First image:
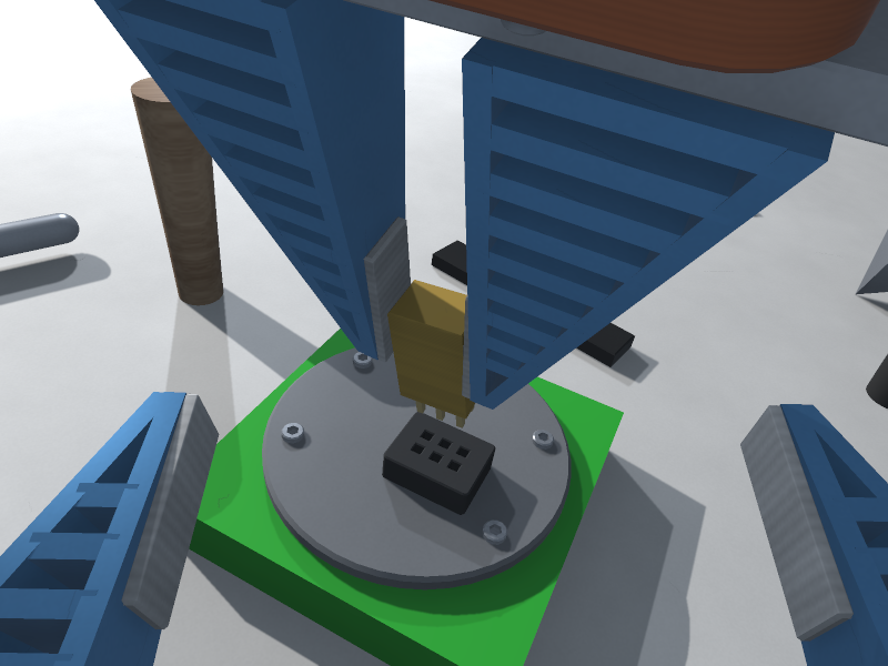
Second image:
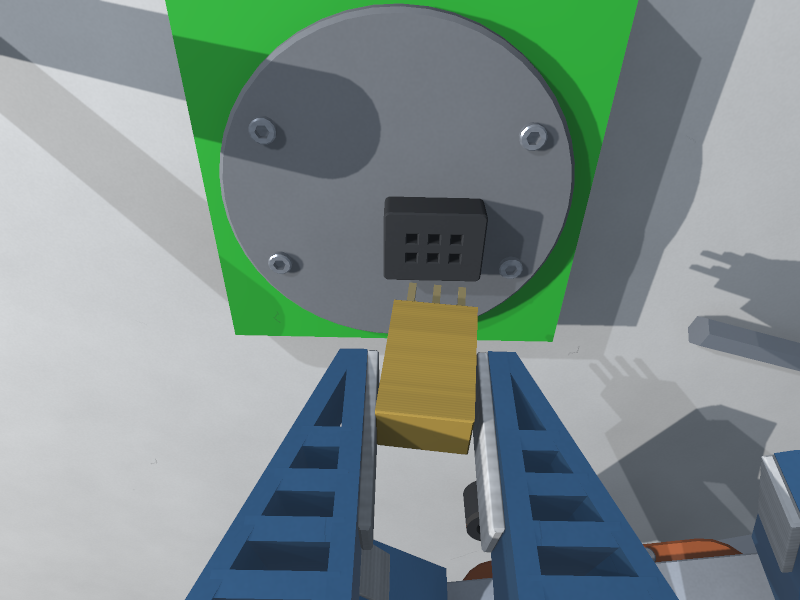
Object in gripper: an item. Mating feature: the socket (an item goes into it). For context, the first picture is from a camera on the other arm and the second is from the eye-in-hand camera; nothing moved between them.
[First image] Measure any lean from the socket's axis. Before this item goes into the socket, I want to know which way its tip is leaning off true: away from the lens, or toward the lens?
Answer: Away from the lens

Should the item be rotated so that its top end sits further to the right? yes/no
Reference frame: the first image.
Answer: yes

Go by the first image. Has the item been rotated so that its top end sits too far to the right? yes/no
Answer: no

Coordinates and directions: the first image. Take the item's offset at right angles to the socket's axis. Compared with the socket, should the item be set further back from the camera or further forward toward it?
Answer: Further back
